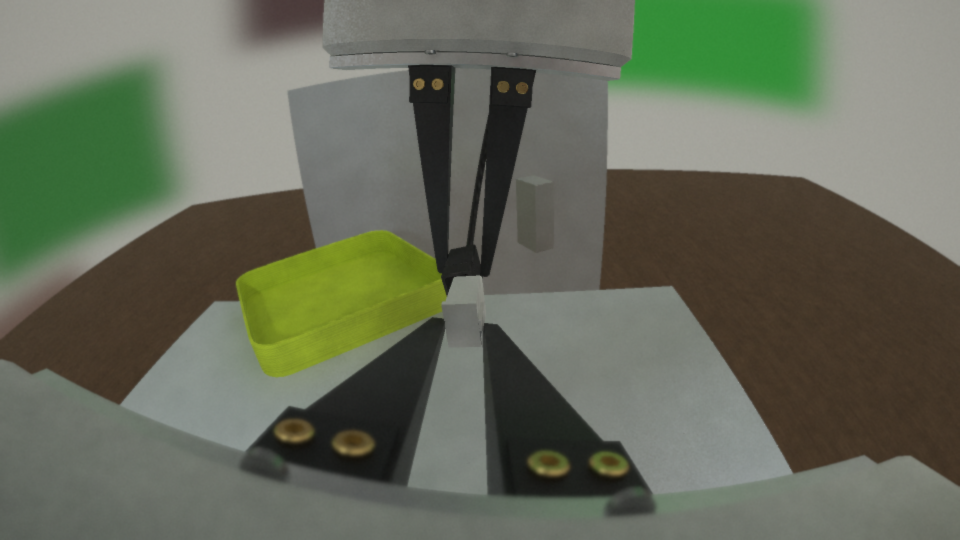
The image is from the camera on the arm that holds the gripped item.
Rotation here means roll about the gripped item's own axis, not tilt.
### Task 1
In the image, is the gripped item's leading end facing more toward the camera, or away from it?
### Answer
away

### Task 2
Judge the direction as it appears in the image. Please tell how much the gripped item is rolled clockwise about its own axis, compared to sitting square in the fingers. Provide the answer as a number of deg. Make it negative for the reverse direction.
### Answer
-12

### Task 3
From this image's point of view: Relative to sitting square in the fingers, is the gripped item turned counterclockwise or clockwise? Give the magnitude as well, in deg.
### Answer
counterclockwise, 12°

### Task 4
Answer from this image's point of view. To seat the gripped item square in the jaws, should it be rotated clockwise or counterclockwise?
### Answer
clockwise

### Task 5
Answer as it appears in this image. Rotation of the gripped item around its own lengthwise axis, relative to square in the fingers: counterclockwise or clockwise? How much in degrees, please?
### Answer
counterclockwise, 12°
